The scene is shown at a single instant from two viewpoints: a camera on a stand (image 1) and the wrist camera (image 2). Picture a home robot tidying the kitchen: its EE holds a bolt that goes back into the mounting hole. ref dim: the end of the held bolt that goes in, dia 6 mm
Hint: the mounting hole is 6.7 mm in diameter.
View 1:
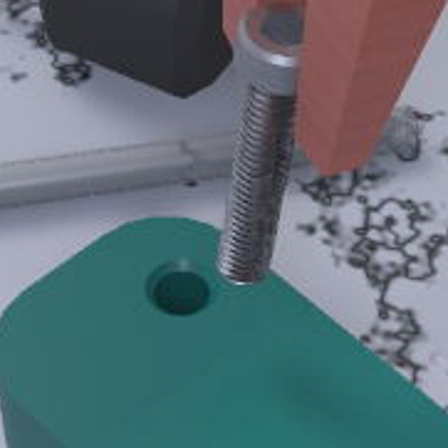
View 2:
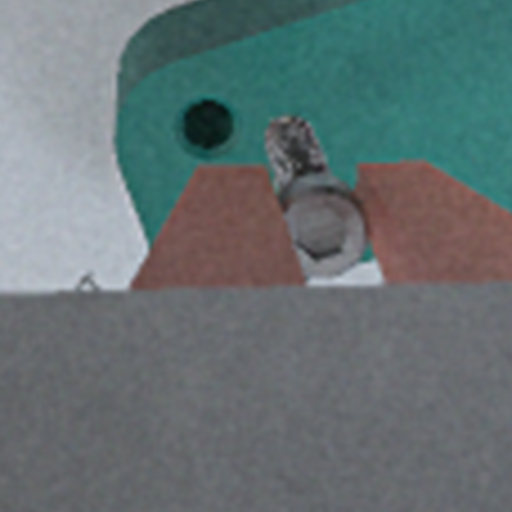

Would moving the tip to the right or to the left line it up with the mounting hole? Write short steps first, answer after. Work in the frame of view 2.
Tip at (289, 138), mounting hole at (208, 127)
Gap along the axis ≈ 12.1 mm
Pushed straight in, it lands at (280, 101)
Its miss has a component of 75.6 px to the right
Scale that way ≈ 7.97 px/mm
Offset = 75.6 / 7.97 = 9.5 mm
Answer: Left
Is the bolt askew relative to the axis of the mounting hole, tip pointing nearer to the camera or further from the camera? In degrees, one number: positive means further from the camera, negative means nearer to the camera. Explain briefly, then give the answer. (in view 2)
If it were straight, the bolt would be seen about 23° from end-on
It's seen about 16° from end-on
Its tail end leans 23 - 16 = 7° nearer to the camera, so its tip points further from the camera
Answer: +7
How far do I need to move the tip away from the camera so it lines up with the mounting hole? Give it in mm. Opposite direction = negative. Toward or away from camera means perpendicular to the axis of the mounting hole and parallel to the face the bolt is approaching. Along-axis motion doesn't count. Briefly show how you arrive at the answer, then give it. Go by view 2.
View 2: tip at (289, 138), mounting hole at (208, 127)
View 1: tip at (242, 267), mounting hole at (181, 287)
Let g be the gap along the axis, d the offset away from view 2's camera, and s the offset to the right in view 2
s ≈ 9.5 mm
In view 2 it looks 2.2 mm out along the axis: 0.38 g + 0.92 d - 0.06 s = 2.2
In view 1 it looks 2.1 mm out along the axis: 0.62 g - 0.43 d - 0.66 s = 2.1
Solving: g = 12.1 mm, d = -2.0 mm
Answer: +2.0
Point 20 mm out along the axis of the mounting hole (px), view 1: (179, 173)
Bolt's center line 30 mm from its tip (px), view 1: (280, 61)
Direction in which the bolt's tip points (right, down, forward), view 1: [-0.10, 0.63, 0.77]
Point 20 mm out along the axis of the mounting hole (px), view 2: (215, 194)
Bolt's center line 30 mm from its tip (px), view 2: (317, 221)
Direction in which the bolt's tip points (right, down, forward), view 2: [-0.01, -0.21, 0.98]
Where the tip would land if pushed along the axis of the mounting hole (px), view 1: (241, 333)
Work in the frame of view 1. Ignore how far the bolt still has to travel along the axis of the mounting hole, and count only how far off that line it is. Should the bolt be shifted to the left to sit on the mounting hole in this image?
Yes
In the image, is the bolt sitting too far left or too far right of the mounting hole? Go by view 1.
Right
